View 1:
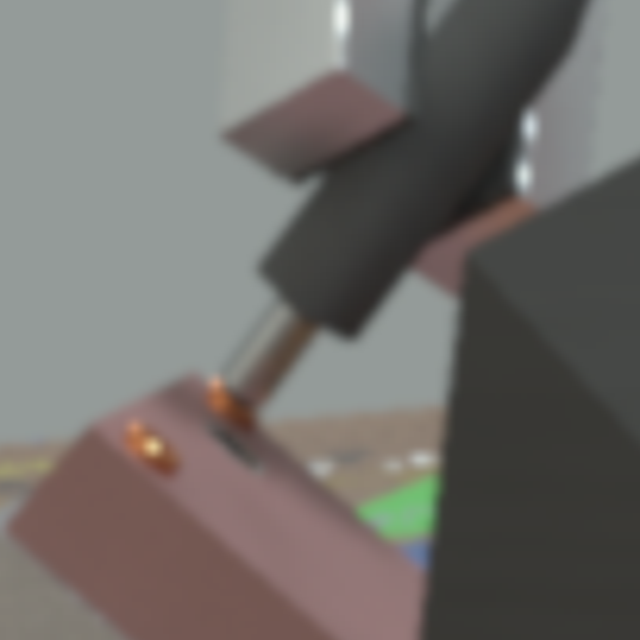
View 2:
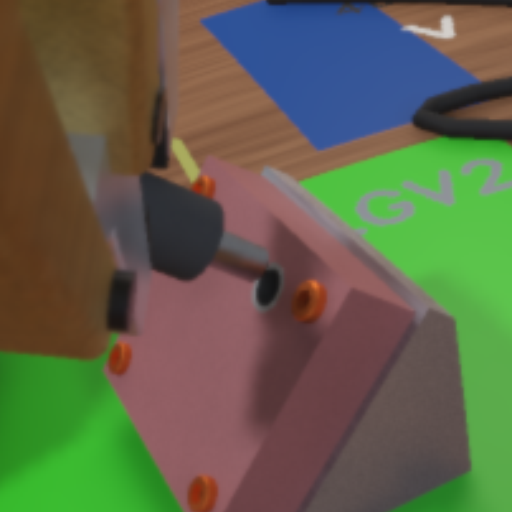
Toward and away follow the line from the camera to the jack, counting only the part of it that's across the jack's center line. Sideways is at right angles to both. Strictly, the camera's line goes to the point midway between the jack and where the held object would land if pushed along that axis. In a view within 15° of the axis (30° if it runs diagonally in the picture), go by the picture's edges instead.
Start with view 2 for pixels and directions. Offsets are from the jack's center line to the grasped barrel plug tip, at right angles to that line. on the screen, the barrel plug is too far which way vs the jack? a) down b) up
b
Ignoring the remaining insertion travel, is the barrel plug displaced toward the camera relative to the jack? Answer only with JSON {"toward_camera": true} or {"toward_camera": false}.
{"toward_camera": true}
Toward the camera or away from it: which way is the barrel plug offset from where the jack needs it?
Toward
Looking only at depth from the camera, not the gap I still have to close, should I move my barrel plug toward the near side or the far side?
Toward the far side.
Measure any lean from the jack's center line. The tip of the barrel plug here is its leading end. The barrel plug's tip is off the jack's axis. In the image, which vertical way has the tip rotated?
Down
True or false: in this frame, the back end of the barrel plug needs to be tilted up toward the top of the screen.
False
